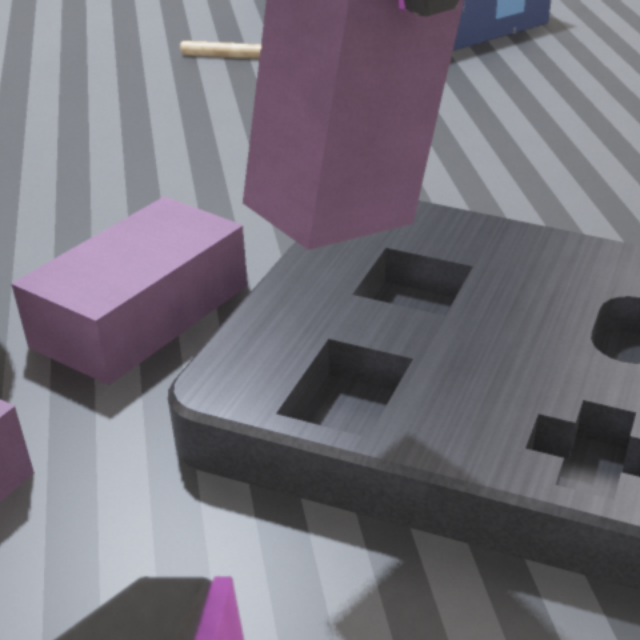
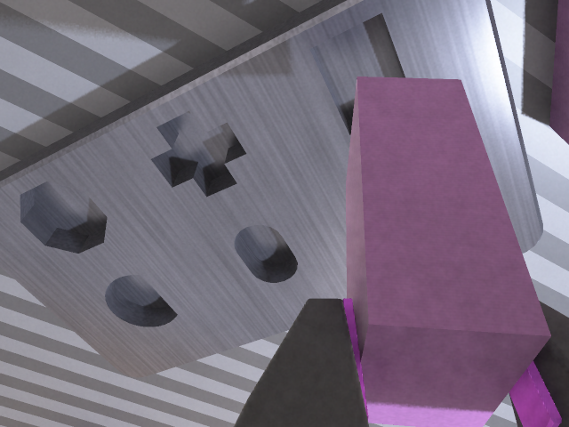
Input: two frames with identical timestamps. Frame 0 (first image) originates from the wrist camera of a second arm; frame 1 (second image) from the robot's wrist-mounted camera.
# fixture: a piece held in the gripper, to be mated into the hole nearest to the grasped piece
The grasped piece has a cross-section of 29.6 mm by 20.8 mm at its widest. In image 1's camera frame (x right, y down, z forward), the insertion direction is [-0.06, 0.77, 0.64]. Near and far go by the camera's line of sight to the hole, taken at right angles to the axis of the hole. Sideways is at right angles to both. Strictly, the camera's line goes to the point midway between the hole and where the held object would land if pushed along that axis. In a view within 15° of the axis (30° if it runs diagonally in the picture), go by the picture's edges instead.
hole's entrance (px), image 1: (347, 385)
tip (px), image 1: (329, 213)
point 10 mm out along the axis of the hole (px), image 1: (346, 352)
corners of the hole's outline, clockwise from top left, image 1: (328, 338), (413, 358), (368, 437), (275, 414)
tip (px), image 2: (397, 137)
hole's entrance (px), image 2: (364, 78)
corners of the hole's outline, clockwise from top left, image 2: (309, 49), (382, 12), (416, 106), (349, 135)
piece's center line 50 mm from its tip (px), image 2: (425, 335)
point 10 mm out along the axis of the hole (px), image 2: (368, 90)
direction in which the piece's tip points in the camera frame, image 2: [0.08, -0.71, 0.70]
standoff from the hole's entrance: 47.1 mm
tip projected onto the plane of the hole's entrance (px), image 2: (369, 68)
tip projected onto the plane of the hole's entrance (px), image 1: (333, 388)
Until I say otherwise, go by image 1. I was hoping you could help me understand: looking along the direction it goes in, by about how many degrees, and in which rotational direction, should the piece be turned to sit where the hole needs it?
27° counterclockwise
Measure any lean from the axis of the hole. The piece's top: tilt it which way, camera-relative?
Toward the camera.
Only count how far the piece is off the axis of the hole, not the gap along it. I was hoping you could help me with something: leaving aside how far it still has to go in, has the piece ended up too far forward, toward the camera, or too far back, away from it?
forward
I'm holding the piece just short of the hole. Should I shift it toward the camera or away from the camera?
I should shift it away from the camera.
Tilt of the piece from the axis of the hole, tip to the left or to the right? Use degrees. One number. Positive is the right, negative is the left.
-10
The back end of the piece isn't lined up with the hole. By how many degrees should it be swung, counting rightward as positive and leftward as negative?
-10°
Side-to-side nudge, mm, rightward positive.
3.2 mm
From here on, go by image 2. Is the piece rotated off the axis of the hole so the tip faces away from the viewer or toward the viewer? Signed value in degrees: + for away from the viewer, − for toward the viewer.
-7
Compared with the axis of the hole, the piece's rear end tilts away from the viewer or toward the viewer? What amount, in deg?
away, 7°
